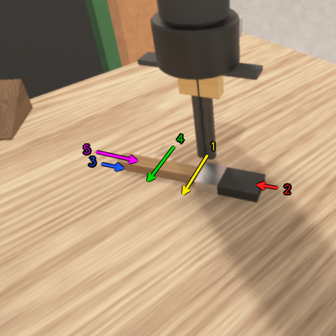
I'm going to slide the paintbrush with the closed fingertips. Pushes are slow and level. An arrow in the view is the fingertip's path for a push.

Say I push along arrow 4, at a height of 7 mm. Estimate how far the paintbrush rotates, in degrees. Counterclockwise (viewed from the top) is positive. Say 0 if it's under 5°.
25
